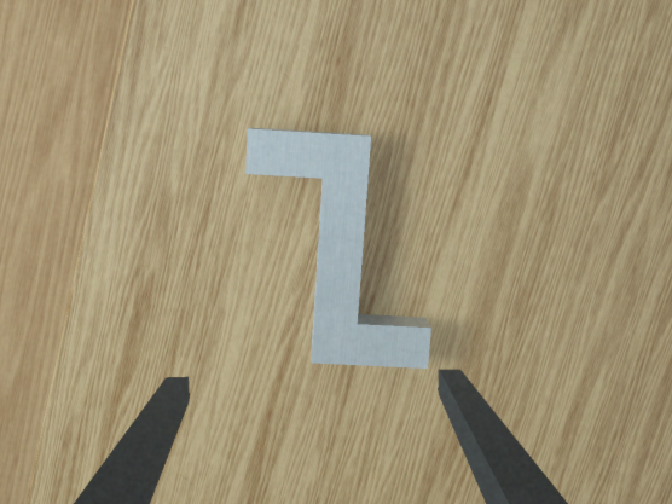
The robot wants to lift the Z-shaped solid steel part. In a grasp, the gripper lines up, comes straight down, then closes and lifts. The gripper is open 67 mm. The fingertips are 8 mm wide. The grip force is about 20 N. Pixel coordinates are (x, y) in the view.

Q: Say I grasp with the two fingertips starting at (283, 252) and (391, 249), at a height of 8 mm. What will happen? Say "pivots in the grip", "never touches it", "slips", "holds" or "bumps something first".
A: holds
